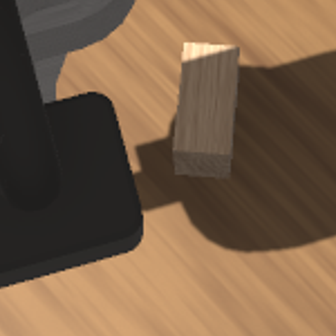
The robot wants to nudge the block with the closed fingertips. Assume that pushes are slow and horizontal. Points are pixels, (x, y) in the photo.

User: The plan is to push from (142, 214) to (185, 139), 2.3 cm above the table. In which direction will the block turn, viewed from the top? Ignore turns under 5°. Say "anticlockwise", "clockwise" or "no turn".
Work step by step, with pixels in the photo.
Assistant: In the photo, it goes mostly up.
The center of mass is at (206, 110). Projected to the push's height, it's at (206, 103).
The push's line passes through the center of mass.
Pushing up, through the center of mass, slides it with almost no turn.
Answer: no turn
